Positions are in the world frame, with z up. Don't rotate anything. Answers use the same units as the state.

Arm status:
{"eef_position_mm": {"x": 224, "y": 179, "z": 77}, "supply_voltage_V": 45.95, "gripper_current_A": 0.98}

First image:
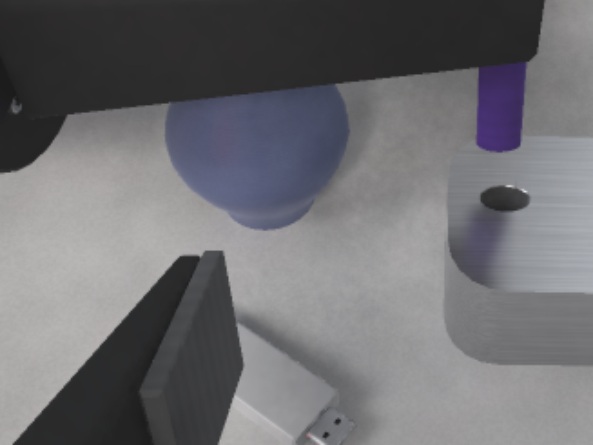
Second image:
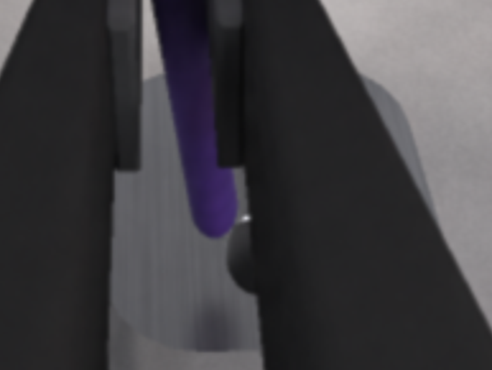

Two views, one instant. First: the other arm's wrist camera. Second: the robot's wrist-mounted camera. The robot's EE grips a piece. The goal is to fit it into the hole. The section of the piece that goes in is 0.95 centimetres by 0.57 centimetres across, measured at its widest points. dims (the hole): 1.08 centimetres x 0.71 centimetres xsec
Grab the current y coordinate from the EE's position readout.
179

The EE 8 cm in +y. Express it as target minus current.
{"x": 0, "y": 80, "z": 0}

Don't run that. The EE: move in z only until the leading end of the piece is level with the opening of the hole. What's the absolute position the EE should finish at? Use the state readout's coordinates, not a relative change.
{"x": 224, "y": 179, "z": 66}
